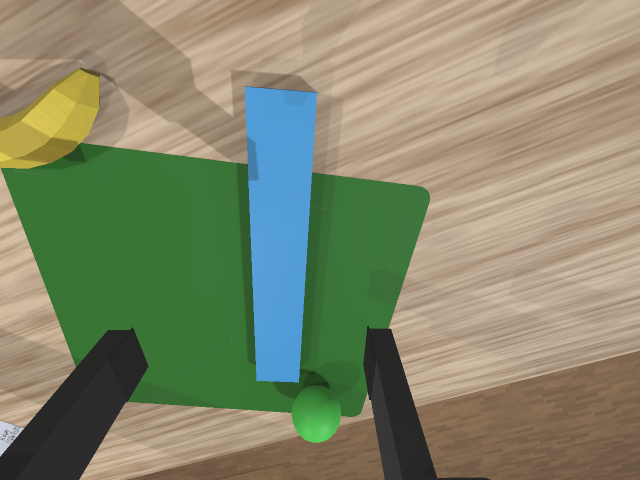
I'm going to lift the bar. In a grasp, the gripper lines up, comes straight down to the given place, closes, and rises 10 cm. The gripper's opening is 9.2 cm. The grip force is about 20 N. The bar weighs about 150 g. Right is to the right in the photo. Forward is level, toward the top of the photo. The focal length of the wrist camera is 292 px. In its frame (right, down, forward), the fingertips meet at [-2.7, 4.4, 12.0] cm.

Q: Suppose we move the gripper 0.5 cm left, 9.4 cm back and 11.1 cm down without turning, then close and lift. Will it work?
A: Yes.

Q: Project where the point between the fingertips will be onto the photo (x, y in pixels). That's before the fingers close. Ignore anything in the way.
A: [282, 323]

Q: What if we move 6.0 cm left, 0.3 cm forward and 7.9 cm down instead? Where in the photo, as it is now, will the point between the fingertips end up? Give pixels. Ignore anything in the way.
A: [182, 248]

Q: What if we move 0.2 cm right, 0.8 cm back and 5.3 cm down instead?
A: [274, 285]
